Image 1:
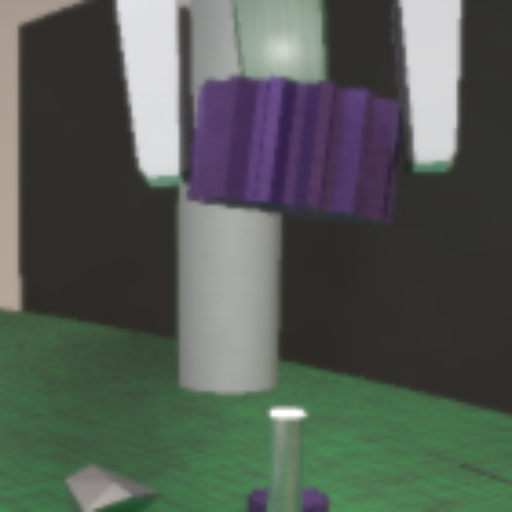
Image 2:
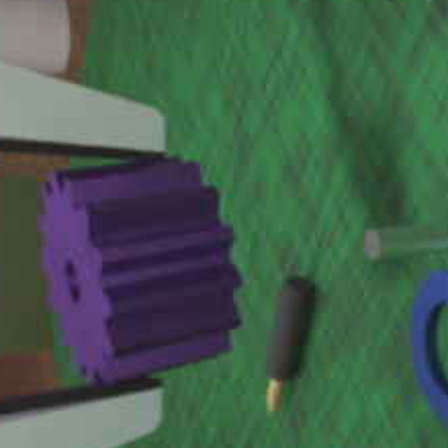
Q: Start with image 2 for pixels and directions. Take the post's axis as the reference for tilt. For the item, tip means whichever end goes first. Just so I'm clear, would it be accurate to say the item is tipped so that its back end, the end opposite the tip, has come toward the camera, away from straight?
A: Yes
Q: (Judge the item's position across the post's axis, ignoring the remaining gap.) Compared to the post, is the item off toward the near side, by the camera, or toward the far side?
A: Toward the near side, 2.7 mm.
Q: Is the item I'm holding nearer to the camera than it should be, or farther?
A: It's nearer than it should be.
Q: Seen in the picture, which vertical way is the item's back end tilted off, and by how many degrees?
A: Down, 5°
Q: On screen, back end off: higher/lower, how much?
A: Lower, 5°
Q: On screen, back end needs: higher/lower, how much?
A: Higher, 5°
